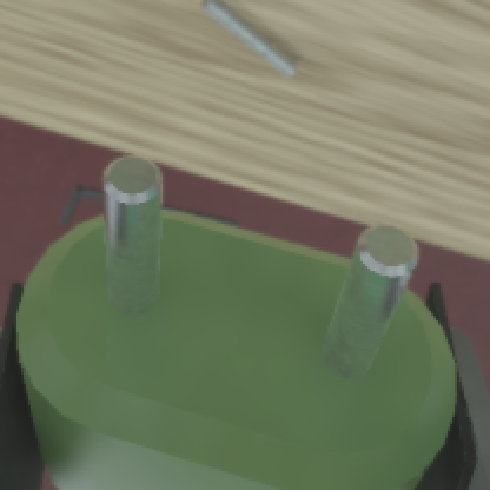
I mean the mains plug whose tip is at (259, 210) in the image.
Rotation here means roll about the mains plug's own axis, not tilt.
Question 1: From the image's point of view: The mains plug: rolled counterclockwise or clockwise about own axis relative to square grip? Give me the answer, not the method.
clockwise

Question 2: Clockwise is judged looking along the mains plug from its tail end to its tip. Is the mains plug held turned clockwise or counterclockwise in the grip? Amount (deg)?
counterclockwise, 15.8°

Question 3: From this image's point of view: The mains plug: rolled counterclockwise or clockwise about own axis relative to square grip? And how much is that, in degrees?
clockwise, 15.8°
